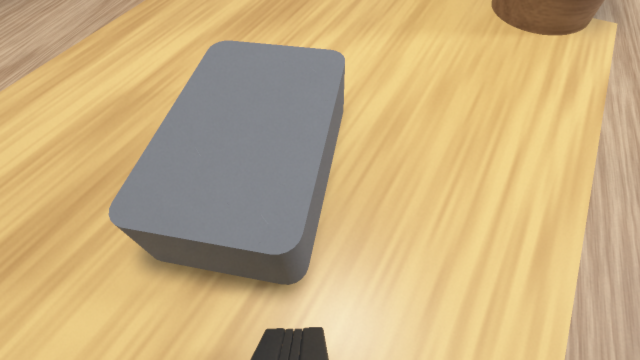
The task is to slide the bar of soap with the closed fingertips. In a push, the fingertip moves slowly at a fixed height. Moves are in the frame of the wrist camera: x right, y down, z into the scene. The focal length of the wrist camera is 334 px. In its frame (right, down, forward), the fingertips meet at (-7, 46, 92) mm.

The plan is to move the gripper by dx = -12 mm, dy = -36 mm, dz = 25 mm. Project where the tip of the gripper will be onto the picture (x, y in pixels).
(265, 208)

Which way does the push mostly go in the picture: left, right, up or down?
up

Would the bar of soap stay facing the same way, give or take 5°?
Yes
